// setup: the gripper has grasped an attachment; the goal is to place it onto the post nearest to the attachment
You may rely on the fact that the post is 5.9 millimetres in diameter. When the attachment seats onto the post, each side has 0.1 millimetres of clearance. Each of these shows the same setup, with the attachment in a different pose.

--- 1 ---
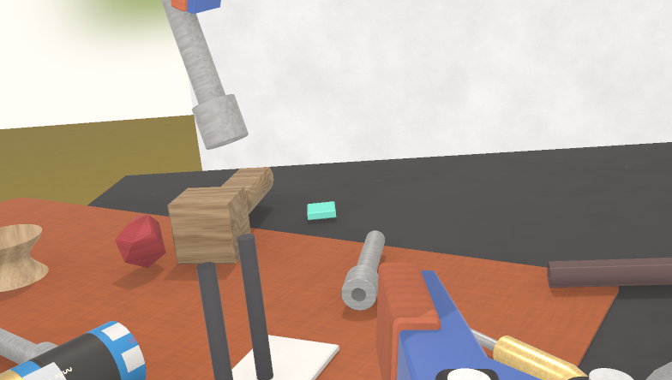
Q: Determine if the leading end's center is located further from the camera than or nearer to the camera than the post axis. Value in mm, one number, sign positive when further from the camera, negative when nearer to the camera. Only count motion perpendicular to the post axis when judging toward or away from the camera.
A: 4.1
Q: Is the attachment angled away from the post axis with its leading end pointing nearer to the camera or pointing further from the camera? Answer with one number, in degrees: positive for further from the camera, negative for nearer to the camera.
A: -18.0
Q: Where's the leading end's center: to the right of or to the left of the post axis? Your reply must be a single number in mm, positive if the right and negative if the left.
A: -1.6
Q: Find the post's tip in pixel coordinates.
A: (245, 237)

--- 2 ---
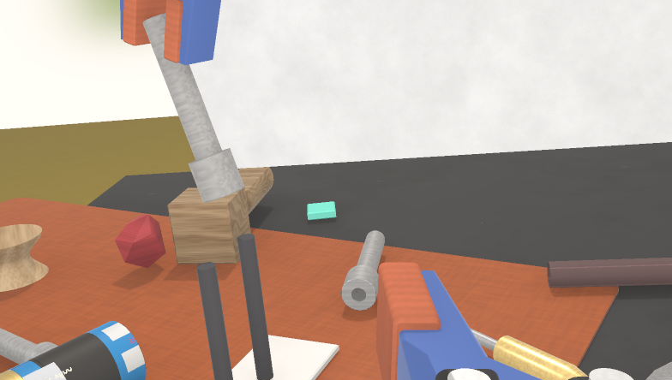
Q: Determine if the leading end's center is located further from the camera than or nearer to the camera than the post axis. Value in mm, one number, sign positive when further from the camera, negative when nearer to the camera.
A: 5.3
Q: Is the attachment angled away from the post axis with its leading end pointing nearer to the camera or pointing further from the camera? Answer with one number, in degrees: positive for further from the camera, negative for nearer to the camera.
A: -11.2
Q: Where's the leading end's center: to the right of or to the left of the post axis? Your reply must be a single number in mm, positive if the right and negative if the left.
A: -5.1
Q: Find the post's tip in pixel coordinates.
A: (245, 237)
